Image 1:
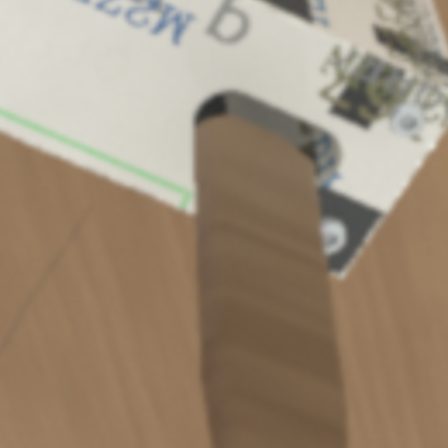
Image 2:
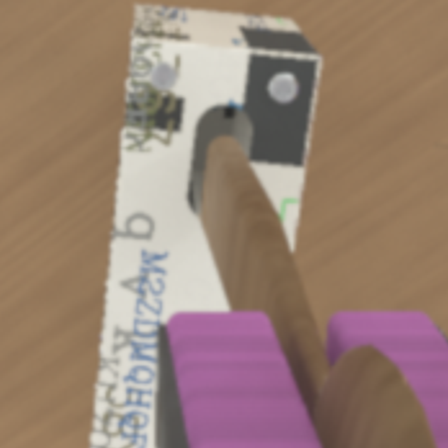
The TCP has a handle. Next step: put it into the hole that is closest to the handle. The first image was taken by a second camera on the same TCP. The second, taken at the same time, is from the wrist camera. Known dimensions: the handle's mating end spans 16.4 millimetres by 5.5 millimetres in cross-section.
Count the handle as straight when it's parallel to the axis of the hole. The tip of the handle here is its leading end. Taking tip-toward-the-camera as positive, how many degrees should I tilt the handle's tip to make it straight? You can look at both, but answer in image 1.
-3 degrees

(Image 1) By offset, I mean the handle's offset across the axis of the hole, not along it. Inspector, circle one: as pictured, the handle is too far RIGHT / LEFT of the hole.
Left

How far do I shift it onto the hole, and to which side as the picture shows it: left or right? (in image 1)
1.9 mm to the right

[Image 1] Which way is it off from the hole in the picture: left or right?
Left

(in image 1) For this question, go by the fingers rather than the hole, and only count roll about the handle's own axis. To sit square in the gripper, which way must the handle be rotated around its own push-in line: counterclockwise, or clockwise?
It must be rotated counterclockwise, by 5 degrees.

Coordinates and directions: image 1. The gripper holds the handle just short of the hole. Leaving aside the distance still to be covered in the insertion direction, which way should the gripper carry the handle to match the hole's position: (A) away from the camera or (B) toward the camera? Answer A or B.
A

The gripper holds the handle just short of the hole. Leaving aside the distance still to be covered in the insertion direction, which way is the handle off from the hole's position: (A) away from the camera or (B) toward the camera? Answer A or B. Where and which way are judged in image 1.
B

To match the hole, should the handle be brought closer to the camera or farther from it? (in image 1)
Farther
